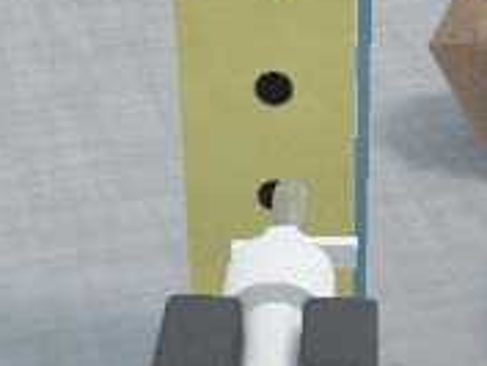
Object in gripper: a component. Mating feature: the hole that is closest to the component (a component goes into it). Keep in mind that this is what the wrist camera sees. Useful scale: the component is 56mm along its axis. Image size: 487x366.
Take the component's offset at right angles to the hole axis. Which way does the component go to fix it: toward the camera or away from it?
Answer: Away from the camera, 6 mm.

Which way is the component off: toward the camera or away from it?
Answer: Toward the camera, 6 mm.

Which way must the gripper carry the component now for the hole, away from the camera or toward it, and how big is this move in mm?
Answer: Away from the camera, 6 mm.

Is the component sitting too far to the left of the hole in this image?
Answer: No

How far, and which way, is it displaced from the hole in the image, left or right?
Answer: 2 mm right

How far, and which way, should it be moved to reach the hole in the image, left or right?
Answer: 2 mm left
